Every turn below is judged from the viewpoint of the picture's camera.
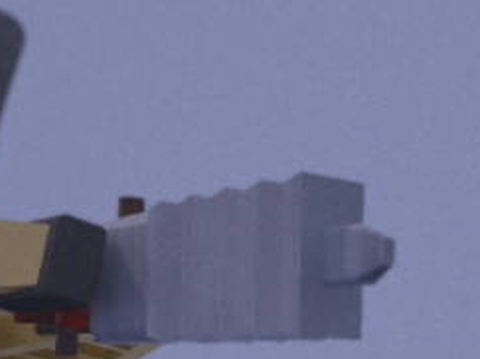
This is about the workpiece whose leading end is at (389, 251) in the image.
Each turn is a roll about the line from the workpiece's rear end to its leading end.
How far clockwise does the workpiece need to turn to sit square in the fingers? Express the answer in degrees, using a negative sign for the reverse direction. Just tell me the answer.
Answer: +12.0
